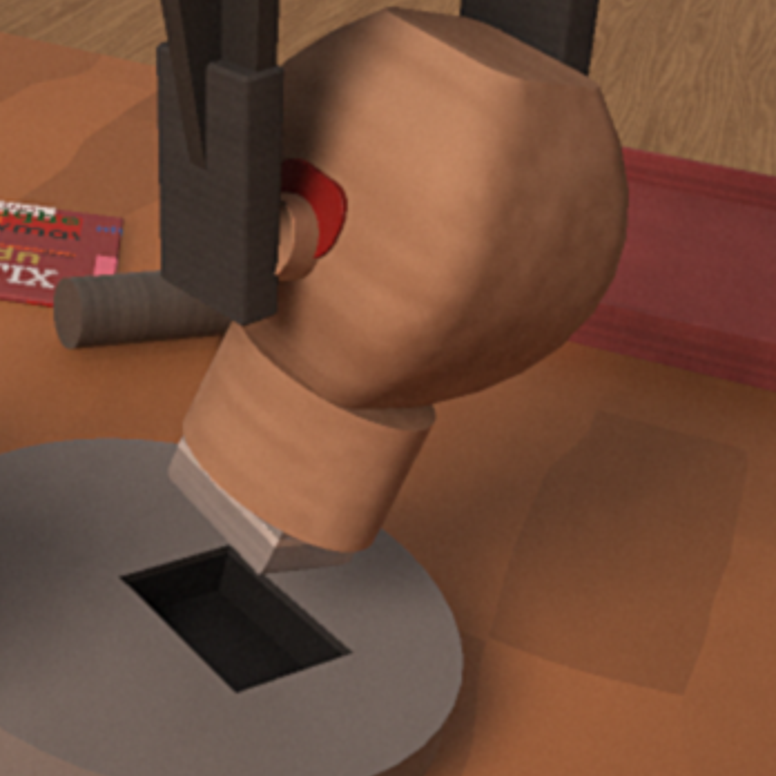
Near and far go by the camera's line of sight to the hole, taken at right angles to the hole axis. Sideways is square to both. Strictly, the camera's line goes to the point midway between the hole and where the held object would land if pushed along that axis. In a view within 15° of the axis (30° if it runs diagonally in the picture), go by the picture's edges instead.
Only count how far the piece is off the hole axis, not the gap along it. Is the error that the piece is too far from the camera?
Yes
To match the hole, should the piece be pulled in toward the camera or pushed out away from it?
Pulled in
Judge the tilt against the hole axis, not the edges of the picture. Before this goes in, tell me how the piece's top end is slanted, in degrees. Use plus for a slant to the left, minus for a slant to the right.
-11°
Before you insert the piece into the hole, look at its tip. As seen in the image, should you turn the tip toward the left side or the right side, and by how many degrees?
The right side, 11 degrees
